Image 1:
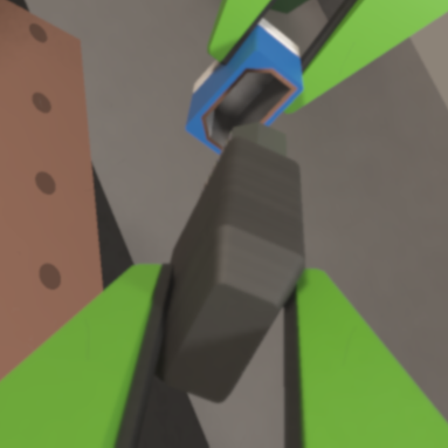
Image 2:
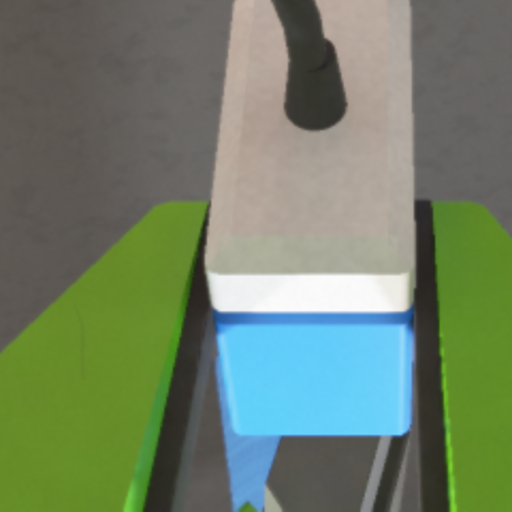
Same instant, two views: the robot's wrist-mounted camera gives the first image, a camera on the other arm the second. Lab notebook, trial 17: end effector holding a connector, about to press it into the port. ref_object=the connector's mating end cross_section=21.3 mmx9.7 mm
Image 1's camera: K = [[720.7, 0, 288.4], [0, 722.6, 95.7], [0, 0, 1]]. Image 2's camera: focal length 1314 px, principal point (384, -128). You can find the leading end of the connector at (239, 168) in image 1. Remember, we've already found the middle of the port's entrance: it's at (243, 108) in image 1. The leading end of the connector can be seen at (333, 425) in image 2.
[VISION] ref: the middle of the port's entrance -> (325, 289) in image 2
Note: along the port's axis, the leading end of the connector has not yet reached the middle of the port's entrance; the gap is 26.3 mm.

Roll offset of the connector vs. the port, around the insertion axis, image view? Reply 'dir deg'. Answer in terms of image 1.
ccw 15
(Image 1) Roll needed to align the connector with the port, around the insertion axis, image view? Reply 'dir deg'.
cw 15
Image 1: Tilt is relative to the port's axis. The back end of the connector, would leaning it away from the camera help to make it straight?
Yes
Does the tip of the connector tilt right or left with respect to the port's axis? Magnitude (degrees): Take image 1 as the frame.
Right, 1 deg
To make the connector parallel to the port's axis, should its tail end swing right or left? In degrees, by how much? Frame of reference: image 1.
Right, 1 deg
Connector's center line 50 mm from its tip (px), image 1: (220, 339)
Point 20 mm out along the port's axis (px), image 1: (240, 151)
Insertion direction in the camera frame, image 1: [-0.03, -0.43, 0.90]
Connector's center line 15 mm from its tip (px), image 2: (328, 495)
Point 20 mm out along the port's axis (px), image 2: (331, 397)
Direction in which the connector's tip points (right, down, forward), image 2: [0.06, -0.77, -0.63]
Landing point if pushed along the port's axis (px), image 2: (326, 288)
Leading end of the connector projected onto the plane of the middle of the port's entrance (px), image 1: (243, 108)
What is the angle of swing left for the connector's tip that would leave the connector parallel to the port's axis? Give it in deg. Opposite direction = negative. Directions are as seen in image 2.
+4
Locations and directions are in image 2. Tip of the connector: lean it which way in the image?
Left
